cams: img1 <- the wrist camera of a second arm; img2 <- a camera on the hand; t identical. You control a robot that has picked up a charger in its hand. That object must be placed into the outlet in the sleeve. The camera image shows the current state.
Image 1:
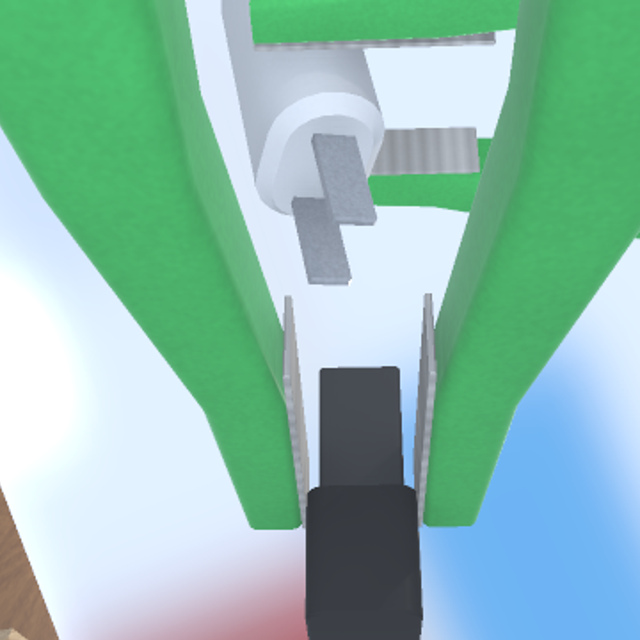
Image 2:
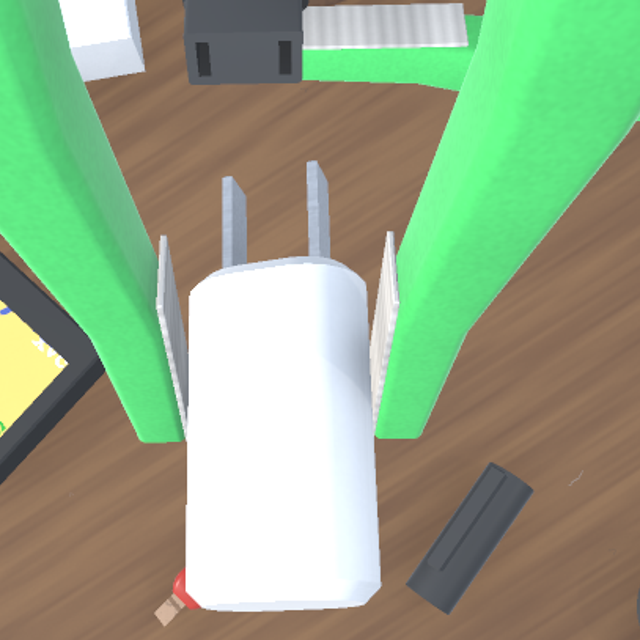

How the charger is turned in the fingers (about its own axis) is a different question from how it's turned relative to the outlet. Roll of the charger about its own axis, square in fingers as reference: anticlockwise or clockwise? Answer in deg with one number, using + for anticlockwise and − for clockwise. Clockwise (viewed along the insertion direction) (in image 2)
17.0
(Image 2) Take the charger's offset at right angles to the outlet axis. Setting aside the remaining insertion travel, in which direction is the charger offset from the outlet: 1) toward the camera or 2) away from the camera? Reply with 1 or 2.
2
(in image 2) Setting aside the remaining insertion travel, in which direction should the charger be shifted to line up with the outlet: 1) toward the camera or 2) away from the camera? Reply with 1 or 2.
1
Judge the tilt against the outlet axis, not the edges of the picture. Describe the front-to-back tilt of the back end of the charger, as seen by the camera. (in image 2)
Leaning away from the camera
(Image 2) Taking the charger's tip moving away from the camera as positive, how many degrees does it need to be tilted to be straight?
10.2°
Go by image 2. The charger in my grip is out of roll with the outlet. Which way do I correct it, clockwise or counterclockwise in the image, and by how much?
Clockwise, by 17.0°.
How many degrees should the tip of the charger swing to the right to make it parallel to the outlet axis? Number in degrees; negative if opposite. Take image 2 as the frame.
0.4
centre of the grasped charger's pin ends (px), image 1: (342, 254)
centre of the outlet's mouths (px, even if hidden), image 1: (360, 404)
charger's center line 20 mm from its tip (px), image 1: (317, 151)
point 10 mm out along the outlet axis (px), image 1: (358, 343)
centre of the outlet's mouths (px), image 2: (244, 59)
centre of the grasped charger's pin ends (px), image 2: (275, 177)
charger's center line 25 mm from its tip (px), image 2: (278, 337)
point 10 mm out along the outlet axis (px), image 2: (244, 106)
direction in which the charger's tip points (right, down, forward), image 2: [-0.01, -0.95, 0.30]
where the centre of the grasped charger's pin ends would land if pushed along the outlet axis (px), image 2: (273, 68)
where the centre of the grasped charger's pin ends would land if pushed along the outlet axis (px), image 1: (343, 386)
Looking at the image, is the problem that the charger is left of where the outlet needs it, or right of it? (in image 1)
It's left of it.
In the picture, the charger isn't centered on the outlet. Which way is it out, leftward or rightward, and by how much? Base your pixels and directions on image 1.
Leftward, 2.1 mm
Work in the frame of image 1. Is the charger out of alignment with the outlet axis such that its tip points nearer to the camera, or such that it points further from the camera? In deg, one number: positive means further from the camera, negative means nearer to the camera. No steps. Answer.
0.0
